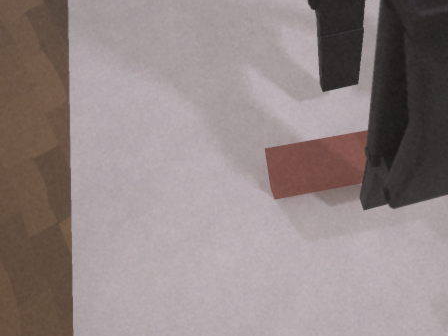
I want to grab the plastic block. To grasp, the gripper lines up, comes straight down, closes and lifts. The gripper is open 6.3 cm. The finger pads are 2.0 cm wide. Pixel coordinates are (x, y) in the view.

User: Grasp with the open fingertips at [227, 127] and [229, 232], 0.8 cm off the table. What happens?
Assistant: The fingers miss it, and close on air.
